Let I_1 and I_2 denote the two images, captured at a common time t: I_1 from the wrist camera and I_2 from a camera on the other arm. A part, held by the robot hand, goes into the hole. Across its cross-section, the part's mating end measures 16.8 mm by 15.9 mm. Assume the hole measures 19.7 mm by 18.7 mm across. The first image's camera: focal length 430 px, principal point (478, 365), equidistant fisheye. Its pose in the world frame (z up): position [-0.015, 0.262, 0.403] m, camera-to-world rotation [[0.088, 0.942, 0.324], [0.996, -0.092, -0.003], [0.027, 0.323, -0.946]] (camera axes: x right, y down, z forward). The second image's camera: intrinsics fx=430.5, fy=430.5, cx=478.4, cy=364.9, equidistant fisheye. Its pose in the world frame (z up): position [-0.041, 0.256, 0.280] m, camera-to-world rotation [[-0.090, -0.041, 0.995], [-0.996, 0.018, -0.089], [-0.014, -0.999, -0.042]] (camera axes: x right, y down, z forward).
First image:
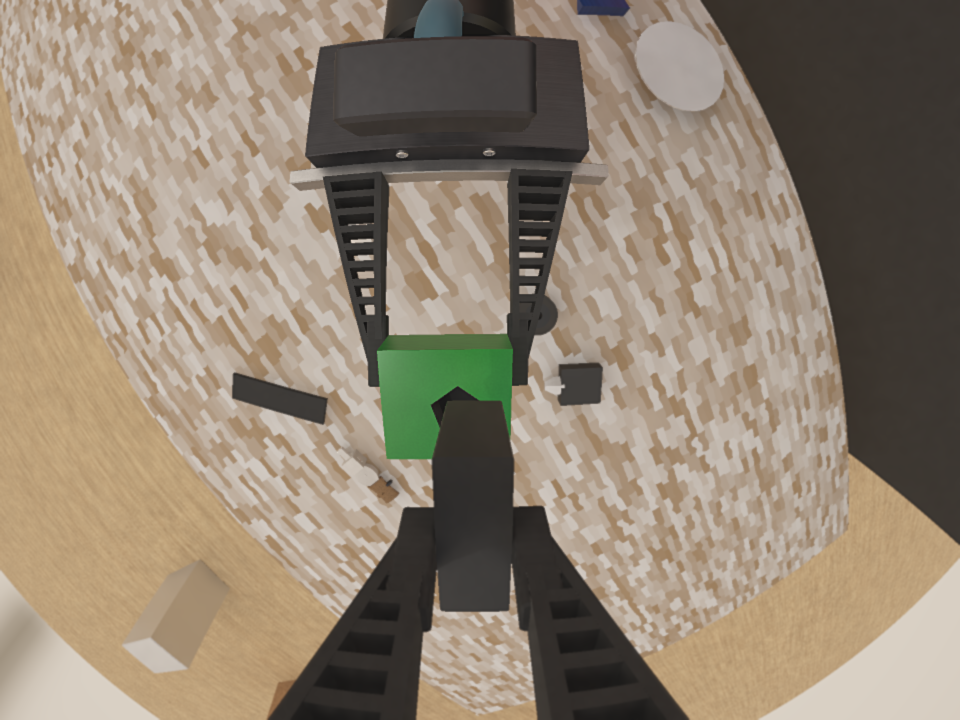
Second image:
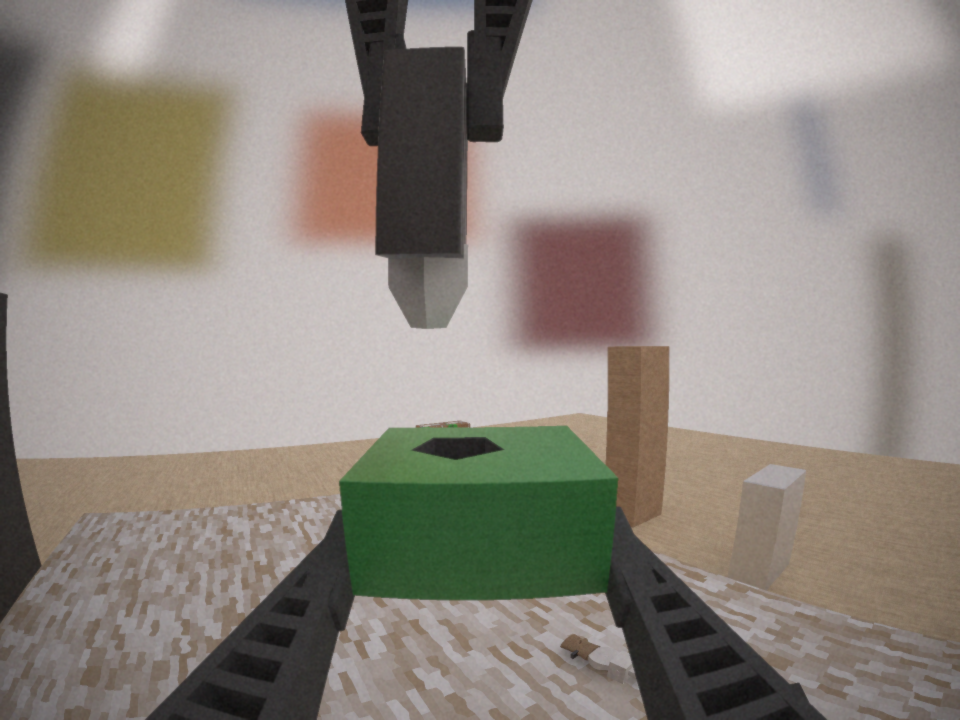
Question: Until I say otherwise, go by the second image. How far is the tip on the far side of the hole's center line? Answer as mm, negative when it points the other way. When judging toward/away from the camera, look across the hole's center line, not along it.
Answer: 0.6
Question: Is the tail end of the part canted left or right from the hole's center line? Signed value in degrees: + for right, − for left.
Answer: 1
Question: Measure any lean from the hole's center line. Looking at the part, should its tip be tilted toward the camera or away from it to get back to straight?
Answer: toward
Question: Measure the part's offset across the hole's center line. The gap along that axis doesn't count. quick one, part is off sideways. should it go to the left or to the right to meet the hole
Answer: to the right
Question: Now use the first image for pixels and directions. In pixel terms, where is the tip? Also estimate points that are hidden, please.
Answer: (475, 446)
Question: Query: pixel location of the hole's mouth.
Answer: (458, 412)
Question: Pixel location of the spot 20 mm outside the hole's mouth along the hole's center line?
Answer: (456, 437)
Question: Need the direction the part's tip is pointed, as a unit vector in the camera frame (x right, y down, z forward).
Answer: [0.00, -0.18, 0.98]
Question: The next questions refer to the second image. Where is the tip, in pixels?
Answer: (429, 327)
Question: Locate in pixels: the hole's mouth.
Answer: (458, 446)
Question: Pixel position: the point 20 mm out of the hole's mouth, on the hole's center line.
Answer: (456, 356)
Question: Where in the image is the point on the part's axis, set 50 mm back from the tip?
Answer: (432, 105)
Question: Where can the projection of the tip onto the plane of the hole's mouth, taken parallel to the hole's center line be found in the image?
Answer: (431, 446)
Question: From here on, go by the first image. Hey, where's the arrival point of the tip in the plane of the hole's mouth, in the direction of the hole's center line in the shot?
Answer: (474, 413)
